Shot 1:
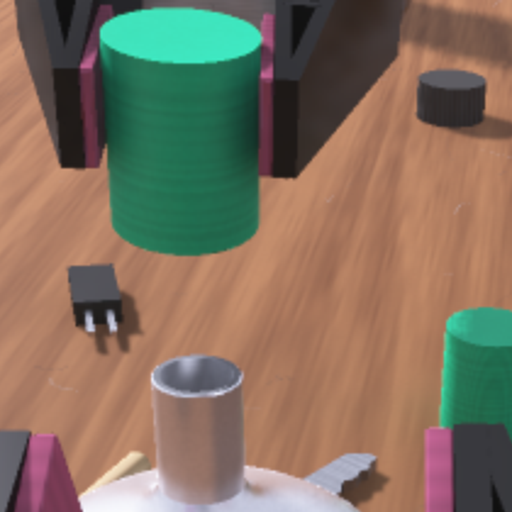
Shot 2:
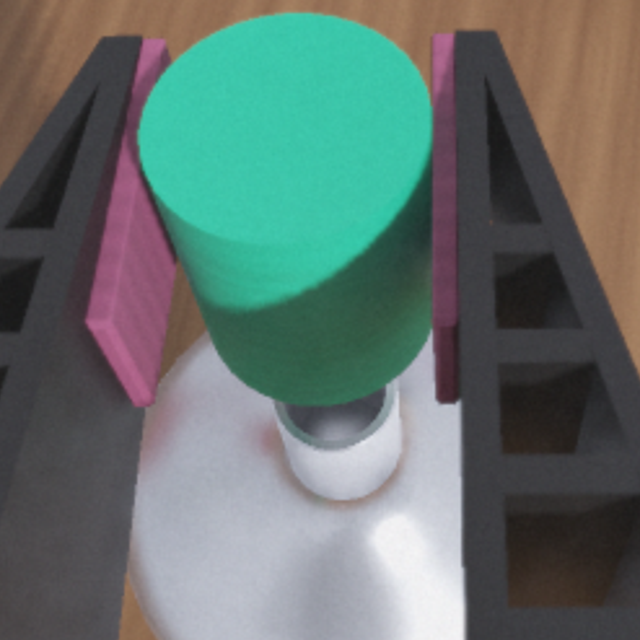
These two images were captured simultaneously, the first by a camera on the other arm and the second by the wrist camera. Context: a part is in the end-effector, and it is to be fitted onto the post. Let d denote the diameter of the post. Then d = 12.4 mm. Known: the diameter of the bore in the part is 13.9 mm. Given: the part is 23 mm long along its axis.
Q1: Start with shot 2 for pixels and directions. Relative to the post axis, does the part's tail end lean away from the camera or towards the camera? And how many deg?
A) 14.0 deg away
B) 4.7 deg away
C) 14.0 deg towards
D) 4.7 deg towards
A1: B
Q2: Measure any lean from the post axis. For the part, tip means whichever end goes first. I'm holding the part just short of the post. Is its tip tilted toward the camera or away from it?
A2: Toward the camera.
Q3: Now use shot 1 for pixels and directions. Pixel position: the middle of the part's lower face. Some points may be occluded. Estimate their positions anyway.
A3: [185, 223]
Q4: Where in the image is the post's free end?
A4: [196, 374]
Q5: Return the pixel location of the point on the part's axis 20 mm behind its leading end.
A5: [181, 64]
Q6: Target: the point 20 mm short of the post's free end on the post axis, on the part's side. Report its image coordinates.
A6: [190, 233]
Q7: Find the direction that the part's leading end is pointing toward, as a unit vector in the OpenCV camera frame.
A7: [-0.07, 0.76, 0.64]
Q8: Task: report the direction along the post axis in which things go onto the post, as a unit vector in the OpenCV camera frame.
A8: [-0.04, 0.81, 0.58]
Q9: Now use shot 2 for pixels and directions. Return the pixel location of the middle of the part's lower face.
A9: [322, 299]
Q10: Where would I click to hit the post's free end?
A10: [334, 388]
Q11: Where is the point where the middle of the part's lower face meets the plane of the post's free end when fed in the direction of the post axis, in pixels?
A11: [339, 391]
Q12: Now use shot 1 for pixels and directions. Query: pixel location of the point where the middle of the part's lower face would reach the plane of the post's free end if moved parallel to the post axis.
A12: [193, 373]
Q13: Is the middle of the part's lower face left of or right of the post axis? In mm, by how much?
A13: left, 0.5 mm
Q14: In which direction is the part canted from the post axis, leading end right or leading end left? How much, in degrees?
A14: left, 1.4 deg
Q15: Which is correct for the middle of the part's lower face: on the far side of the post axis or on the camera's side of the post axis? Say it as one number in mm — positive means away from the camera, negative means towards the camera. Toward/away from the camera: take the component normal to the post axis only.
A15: 0.3
